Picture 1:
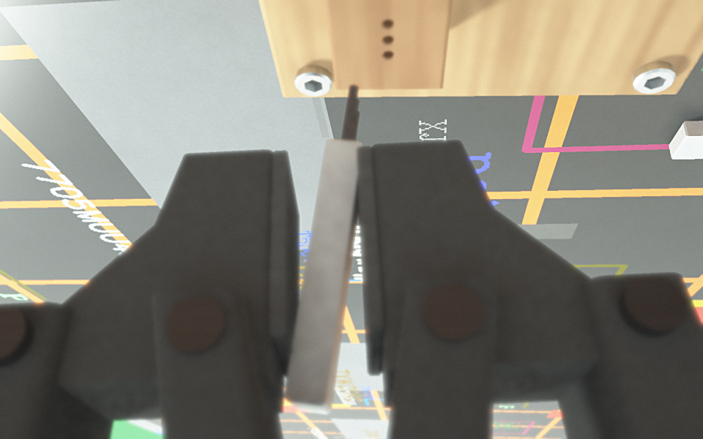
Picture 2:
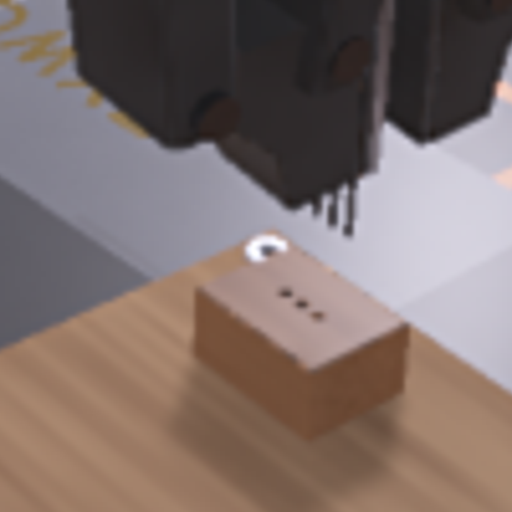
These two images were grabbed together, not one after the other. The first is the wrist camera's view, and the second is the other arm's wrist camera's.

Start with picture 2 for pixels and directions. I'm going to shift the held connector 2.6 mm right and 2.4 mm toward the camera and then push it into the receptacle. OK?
Not yet. That move goes the wrong way. Tilt the held connector's tail end 7° toward the camera, pivoting on its tip. Move the held connector 2.6 mm left and 2.4 mm toward the camera. Then guide it straight in.
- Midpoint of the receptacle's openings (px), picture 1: [388, 40]
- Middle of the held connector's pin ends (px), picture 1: [354, 100]
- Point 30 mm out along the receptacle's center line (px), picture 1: [384, 290]
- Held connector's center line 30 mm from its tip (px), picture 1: [312, 381]
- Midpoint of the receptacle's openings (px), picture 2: [301, 304]
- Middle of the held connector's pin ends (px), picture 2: [332, 226]
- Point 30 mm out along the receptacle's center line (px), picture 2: [317, 50]
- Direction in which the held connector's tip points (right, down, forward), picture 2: [-0.09, 0.89, 0.45]
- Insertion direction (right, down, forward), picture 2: [-0.08, 0.82, 0.56]
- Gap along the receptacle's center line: 8.3 mm
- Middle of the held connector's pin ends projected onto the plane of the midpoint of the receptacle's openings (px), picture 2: [327, 292]
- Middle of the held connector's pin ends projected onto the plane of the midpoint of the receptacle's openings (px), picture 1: [357, 40]
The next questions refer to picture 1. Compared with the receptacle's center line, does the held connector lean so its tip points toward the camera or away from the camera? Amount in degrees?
Toward, 5°
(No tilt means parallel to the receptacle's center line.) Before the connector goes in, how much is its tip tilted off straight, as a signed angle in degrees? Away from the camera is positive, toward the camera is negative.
-5°
